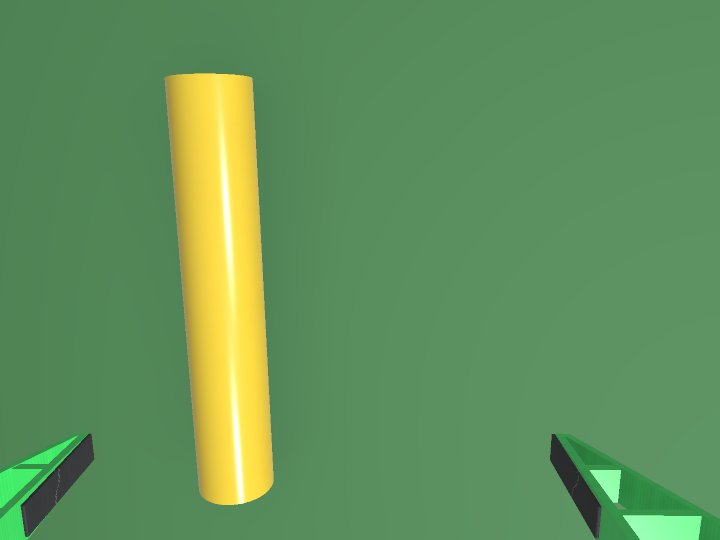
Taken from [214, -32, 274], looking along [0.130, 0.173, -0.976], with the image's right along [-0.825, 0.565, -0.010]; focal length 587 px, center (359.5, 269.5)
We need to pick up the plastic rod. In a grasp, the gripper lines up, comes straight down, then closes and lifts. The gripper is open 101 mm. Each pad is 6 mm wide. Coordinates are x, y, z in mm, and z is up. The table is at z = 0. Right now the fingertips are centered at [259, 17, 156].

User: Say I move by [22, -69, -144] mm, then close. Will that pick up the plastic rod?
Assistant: Yes

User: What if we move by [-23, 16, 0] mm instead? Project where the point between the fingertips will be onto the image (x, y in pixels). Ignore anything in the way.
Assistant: [447, 447]

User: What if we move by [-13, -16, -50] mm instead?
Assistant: [338, 297]

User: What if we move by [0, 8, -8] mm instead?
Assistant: [342, 454]

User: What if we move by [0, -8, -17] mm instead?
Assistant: [308, 387]

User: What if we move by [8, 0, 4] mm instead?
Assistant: [290, 473]

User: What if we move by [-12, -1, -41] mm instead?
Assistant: [362, 350]
